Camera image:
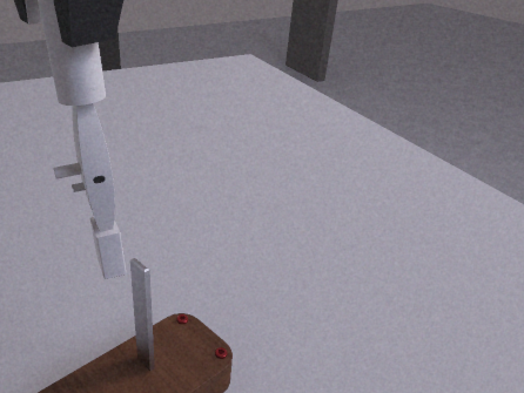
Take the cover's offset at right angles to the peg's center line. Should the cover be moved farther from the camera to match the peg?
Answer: Yes

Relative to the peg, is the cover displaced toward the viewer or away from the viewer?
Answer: Toward the viewer

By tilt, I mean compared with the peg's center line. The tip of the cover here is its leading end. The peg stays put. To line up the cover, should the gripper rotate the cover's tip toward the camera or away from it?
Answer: Rotate the tip 5° away from the camera.

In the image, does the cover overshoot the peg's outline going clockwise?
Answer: Yes.

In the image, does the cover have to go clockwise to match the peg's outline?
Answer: No.

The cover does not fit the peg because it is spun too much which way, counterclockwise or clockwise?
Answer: clockwise

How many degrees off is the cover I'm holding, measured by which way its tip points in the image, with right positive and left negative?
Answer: 3°

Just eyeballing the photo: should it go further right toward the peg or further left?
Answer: It should go further right.

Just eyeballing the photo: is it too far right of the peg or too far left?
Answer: It's too far left.

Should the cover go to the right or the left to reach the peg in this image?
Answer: The right
